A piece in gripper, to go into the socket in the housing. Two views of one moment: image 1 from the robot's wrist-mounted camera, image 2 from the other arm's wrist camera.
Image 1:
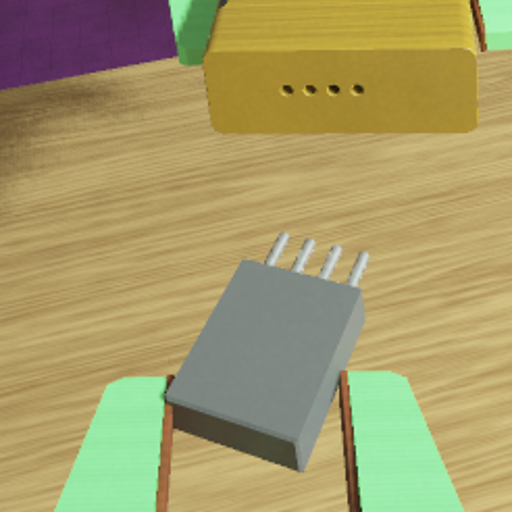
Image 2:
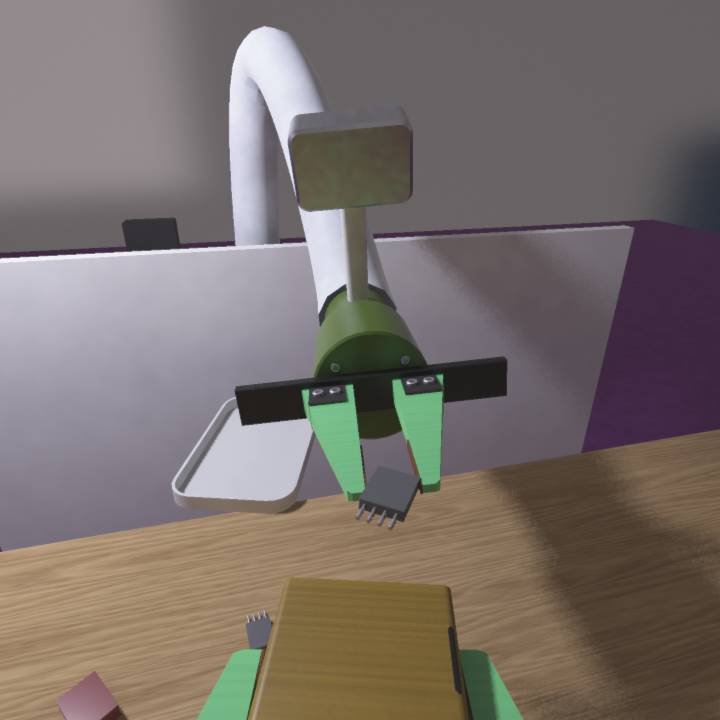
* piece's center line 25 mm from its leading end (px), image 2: [398, 476]
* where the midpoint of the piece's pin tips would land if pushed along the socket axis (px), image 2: [369, 603]
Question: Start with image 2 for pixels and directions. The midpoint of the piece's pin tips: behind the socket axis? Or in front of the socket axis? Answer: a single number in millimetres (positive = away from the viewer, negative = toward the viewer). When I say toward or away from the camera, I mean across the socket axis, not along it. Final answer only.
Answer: -0.2
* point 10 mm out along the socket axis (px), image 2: [378, 572]
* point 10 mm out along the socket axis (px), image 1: [317, 138]
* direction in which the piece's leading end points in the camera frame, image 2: [-0.37, 0.36, -0.86]
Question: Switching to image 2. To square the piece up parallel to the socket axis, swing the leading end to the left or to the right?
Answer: right
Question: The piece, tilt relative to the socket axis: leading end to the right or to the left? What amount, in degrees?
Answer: left, 18°
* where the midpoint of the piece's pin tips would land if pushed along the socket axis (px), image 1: [335, 89]
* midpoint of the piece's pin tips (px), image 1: [323, 245]
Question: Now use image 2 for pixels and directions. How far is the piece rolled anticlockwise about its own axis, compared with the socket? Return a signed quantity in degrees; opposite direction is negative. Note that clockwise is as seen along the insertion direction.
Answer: 3
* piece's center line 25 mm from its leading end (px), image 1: [232, 433]
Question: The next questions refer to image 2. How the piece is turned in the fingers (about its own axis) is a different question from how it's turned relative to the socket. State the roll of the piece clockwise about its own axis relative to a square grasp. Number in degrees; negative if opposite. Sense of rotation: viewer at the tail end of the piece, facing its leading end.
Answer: -8
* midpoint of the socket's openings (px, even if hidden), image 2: [377, 604]
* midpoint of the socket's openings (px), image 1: [321, 90]
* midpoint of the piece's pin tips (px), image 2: [373, 523]
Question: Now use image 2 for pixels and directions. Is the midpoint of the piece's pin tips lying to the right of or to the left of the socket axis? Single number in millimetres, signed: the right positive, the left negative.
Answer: -2.0
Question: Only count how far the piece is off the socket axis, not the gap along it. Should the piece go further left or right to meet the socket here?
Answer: right
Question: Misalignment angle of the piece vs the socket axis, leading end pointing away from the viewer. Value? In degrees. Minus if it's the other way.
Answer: 2
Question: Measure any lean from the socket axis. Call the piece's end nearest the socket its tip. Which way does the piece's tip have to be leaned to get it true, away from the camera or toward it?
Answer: Toward
